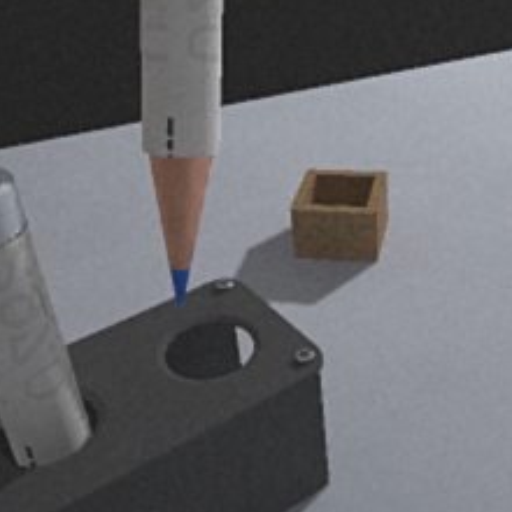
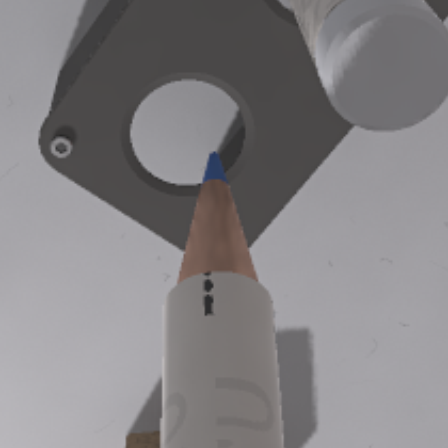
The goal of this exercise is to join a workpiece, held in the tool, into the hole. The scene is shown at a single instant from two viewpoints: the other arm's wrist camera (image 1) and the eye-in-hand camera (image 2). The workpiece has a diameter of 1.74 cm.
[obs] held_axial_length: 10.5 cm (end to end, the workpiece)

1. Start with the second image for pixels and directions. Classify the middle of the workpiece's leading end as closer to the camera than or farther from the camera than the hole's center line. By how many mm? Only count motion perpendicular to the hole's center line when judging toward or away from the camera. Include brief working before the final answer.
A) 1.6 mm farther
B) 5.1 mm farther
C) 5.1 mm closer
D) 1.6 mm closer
The second image: leading end at (213, 155), hole at (187, 136)
The first image: leading end at (180, 302), hole at (208, 346)
Let g be the gap along the axis, d the offset away from the second image's camera, and s the offset to the right in the second image
s ≈ 4.6 mm
In the second image it looks 3.9 mm out along the axis: 0.38 g + 0.92 d - 0.03 s = 3.9
In the first image it looks 11.6 mm out along the axis: 0.78 g + 0.57 d + 0.27 s = 11.6
Solving: g = 14.4 mm, d = -1.6 mm
Answer: D
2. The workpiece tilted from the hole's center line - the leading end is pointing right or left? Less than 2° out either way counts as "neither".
right
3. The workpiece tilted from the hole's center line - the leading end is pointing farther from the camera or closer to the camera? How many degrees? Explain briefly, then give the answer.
If it were straight, the workpiece would be seen about 23° from end-on
It's seen about 41° from end-on
Its tail end leans 41 - 23 = 18° farther from the camera, so its leading end points closer to the camera
Answer: 18° closer
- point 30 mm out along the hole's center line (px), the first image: (190, 246)
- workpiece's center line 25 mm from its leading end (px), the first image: (180, 201)
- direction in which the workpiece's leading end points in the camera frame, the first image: [-0.04, 0.97, 0.26]
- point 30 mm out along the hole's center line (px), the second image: (192, 202)
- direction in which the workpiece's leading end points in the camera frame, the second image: [0.04, -0.71, 0.70]
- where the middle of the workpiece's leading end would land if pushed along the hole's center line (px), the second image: (210, 125)
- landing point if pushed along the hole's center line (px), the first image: (189, 349)
